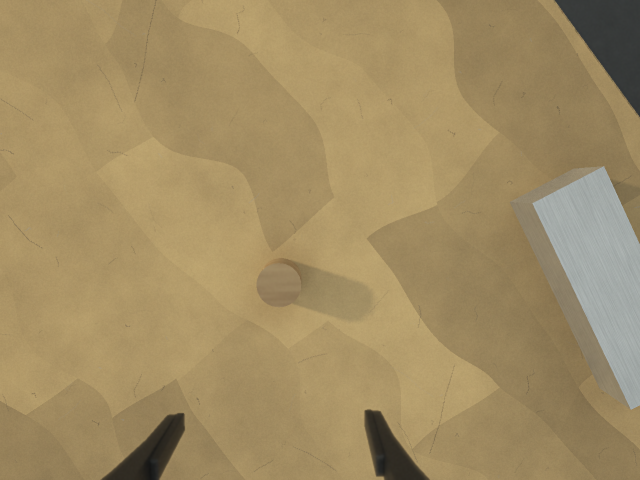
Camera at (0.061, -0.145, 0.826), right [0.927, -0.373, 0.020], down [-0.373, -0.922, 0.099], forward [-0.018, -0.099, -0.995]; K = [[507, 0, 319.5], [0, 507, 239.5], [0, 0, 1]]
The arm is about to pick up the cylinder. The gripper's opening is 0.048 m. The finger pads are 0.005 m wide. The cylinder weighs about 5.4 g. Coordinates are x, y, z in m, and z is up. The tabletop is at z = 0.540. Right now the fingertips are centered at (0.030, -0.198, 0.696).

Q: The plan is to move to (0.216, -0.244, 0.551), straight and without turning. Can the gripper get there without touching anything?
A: No

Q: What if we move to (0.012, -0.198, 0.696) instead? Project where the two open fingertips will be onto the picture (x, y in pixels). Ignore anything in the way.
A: (124, 443) and (304, 440)
